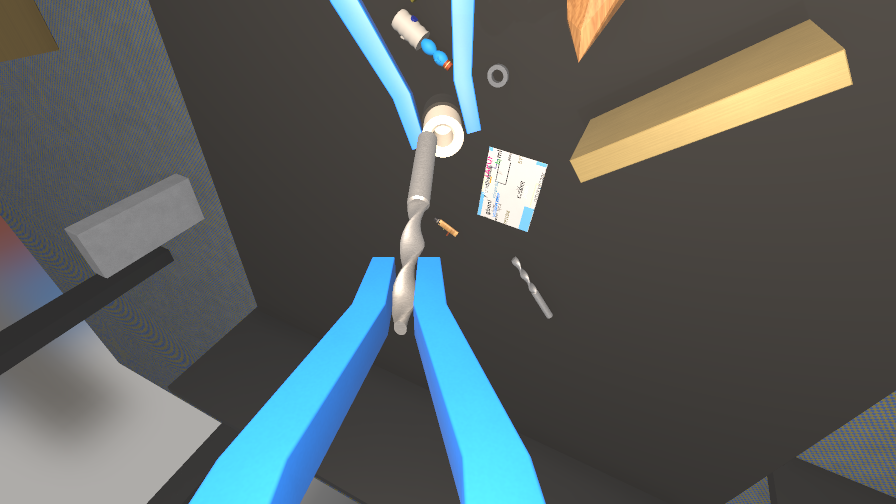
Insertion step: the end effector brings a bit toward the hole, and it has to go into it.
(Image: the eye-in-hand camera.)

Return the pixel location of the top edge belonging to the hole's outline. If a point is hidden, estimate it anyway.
(442, 126)
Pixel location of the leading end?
(427, 138)
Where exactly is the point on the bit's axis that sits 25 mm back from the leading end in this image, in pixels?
(422, 171)
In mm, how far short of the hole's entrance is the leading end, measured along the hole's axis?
Hard to tell when looking along the axis: about 0 to 12 mm. A side view would help.
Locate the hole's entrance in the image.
(442, 136)
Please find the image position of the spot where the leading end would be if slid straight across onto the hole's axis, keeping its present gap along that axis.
(442, 139)
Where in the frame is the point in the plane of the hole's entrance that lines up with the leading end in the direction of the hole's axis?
(428, 135)
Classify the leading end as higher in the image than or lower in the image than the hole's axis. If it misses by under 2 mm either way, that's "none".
none
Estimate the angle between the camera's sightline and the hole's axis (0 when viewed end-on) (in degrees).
14
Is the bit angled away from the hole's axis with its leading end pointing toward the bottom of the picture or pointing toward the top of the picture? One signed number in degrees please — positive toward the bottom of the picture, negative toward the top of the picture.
-21
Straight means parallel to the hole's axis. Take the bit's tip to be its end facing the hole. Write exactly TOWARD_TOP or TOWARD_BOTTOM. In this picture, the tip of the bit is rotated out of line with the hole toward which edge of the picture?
TOWARD_TOP
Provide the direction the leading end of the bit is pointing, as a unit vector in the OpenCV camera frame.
[0.06, -0.77, 0.63]
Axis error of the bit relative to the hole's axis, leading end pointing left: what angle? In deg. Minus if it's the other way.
-4
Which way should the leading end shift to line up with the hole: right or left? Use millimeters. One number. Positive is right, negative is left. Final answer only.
7.4
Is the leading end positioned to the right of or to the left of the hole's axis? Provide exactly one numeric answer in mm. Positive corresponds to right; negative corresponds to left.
-7.4
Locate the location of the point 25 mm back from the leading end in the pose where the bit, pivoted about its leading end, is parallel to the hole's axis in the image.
(426, 153)
